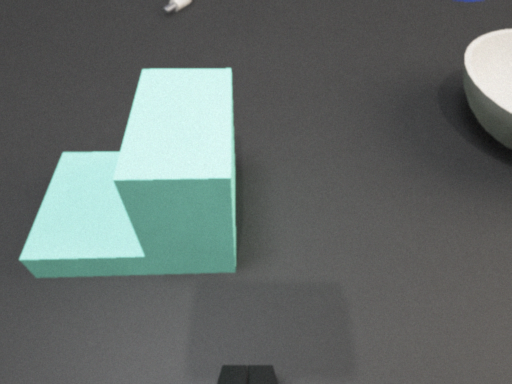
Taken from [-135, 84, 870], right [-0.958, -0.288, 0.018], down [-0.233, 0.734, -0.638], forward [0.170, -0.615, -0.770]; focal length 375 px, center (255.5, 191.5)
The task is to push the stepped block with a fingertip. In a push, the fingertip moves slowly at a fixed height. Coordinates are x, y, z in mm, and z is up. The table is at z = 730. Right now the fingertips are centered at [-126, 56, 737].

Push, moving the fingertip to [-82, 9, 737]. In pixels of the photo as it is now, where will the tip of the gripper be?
[180, 232]

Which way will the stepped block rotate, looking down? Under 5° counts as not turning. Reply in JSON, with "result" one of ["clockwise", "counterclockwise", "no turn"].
{"result": "no turn"}

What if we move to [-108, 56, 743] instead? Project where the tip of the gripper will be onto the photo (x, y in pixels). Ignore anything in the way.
[191, 357]
